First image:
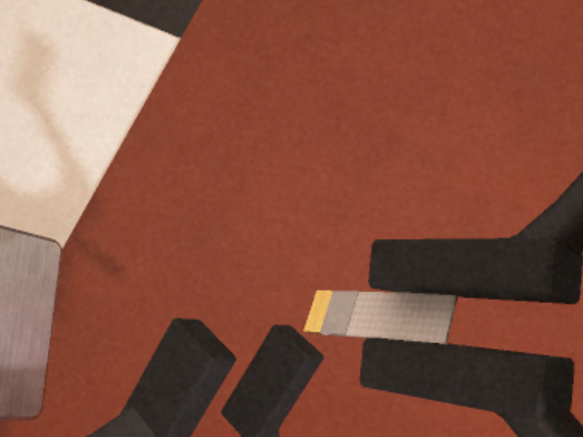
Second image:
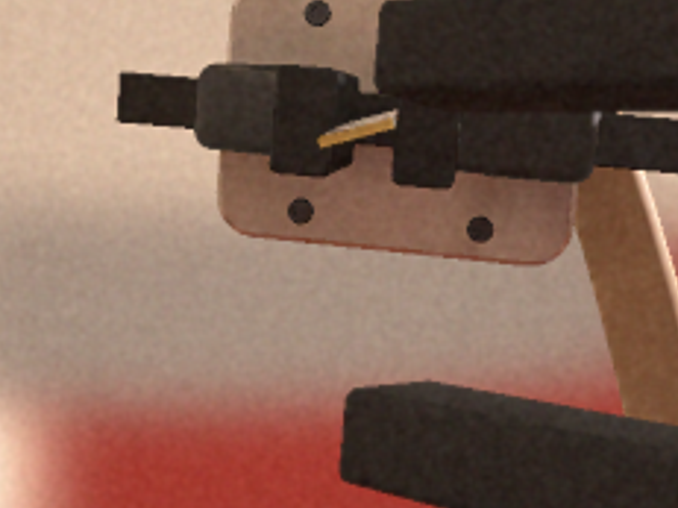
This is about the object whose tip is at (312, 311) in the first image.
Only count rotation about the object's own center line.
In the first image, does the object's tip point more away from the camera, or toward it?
away
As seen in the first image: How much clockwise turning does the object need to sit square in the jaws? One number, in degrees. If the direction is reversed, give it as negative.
-20
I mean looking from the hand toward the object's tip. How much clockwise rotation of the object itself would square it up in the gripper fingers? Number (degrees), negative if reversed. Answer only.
-20
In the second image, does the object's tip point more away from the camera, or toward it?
toward
